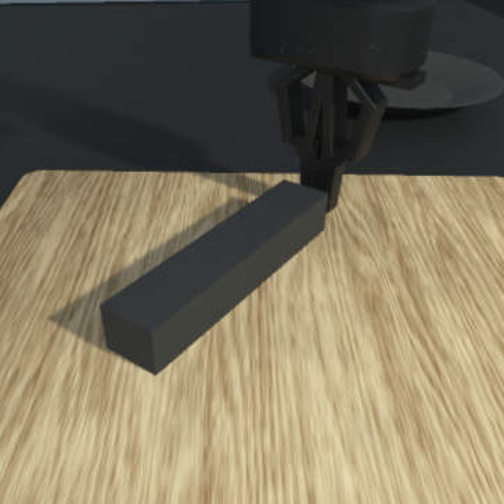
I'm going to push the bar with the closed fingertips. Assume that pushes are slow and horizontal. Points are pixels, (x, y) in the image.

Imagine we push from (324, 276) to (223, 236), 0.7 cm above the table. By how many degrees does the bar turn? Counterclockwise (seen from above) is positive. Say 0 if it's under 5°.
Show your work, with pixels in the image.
In the image, it goes mostly left.
The center of mass is at (230, 261). Projected to the push's height, it's at (230, 270).
The push's line passes above the center of mass.
Pushing left, above the center of mass, turns it counterclockwise.
Answer: 35
